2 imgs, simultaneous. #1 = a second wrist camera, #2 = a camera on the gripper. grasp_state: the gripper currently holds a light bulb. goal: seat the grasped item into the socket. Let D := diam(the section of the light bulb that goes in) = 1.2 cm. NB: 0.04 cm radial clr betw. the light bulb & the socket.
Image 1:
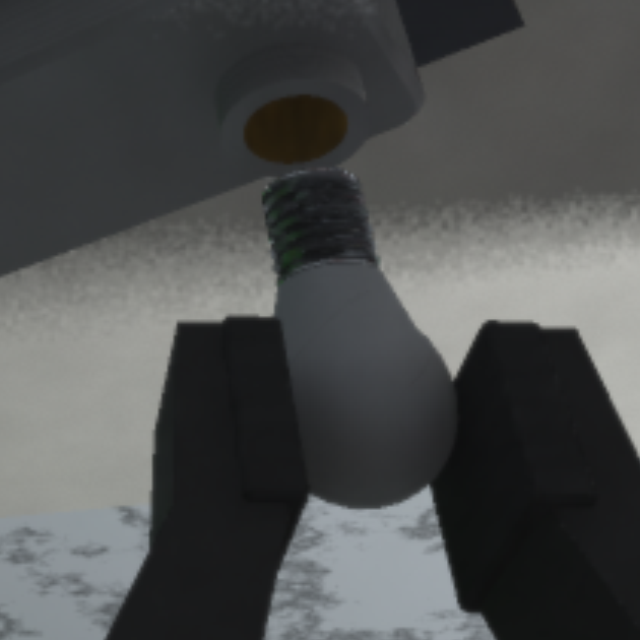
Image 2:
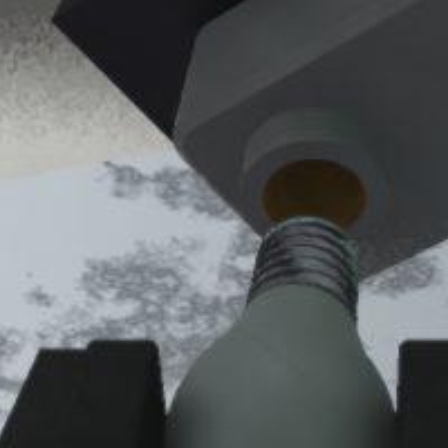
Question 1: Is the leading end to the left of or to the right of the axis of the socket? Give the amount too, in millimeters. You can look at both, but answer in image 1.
right, 0.3 mm

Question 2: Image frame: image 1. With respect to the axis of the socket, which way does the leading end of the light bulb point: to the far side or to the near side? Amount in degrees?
near side, 11°

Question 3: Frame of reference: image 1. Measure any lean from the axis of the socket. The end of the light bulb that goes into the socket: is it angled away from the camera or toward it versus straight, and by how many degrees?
Toward the camera, 11°

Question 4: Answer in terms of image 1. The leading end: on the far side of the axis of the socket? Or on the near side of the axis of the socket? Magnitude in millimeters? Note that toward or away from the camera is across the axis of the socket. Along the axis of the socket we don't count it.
far side, 0.1 mm

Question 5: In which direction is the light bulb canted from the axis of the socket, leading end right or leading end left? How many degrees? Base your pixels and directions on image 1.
0°

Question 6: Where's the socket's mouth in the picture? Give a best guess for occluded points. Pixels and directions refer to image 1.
(295, 130)

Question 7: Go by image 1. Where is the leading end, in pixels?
(310, 189)

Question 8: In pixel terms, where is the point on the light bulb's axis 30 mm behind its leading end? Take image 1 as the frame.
(365, 451)

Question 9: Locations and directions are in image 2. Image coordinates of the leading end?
(309, 258)

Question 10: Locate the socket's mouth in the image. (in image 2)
(314, 199)

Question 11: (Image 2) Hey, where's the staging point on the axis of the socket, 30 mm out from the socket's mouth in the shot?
(305, 437)

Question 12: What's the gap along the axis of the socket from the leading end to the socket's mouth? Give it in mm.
9.1 mm

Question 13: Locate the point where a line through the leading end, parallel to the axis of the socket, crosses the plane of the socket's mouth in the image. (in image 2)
(311, 198)

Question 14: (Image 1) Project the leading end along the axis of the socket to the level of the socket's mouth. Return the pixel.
(298, 130)

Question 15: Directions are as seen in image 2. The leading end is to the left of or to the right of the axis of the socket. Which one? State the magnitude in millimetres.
left, 0.3 mm
